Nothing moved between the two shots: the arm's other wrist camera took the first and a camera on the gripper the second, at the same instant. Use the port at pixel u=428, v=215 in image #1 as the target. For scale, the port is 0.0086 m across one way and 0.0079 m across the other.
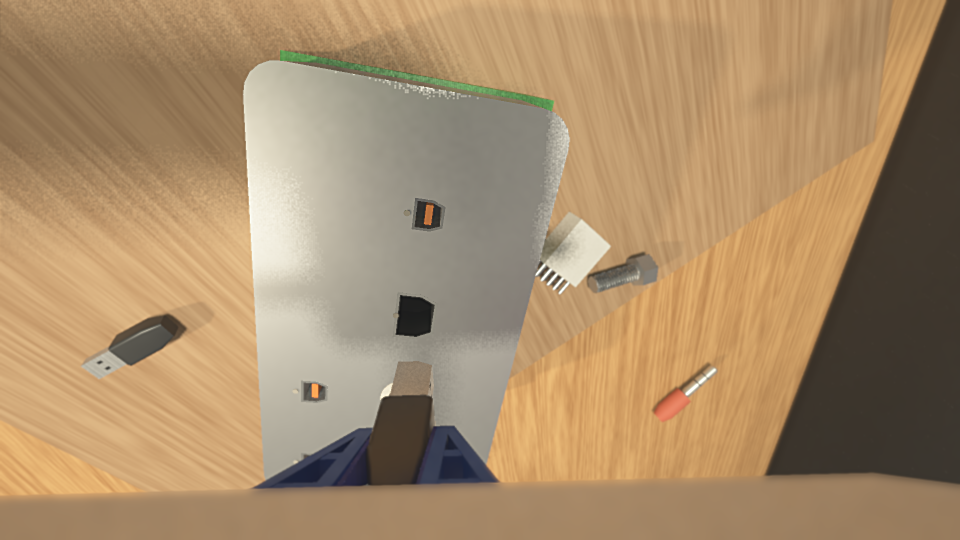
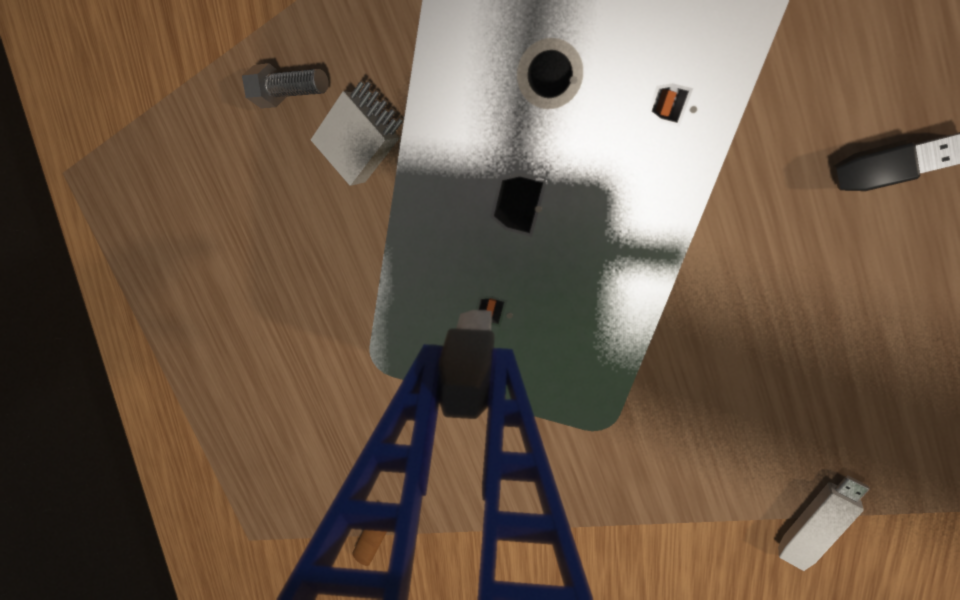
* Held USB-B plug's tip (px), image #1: [416, 375]
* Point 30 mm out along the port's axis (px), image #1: [426, 254]
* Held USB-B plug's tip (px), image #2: [475, 325]
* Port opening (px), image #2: [490, 310]
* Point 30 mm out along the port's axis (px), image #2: [475, 353]
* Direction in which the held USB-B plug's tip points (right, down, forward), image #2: [0.08, -0.42, 0.91]
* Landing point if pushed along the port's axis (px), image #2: [501, 254]
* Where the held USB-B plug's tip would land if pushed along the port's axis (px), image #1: [423, 273]

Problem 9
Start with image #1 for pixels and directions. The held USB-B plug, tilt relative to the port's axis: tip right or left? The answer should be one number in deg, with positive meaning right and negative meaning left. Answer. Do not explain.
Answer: 4

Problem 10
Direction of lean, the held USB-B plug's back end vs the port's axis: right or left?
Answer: Left

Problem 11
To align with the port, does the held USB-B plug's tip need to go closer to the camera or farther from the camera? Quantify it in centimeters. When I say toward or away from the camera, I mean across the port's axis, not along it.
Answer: Closer, 2.02 cm

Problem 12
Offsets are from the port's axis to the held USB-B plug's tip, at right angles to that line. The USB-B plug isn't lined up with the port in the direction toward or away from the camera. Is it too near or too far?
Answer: Too far

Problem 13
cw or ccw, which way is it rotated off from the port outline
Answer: ccw
